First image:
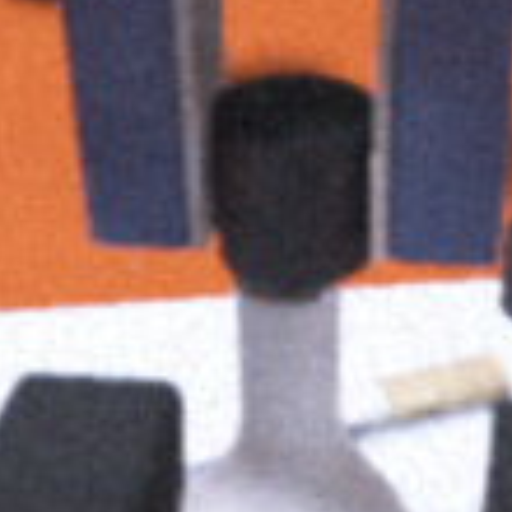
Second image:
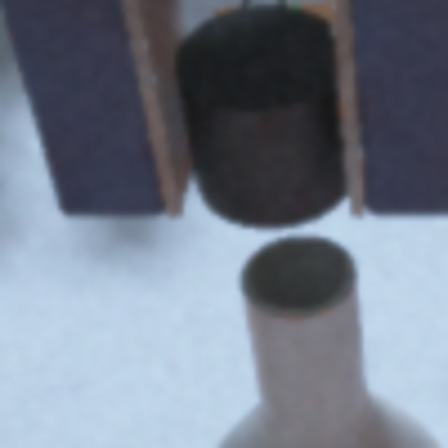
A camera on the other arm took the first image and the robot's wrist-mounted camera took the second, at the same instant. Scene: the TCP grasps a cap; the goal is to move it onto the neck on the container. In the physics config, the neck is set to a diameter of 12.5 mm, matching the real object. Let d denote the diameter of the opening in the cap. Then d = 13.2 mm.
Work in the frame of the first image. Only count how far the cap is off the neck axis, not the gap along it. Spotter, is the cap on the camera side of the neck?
Yes
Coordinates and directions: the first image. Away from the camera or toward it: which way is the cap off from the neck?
toward
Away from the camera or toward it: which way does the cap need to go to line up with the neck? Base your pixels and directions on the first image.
away
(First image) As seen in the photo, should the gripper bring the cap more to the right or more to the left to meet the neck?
It should bring it more to the left.
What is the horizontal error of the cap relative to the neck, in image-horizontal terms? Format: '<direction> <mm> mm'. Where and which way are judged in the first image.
right 1 mm
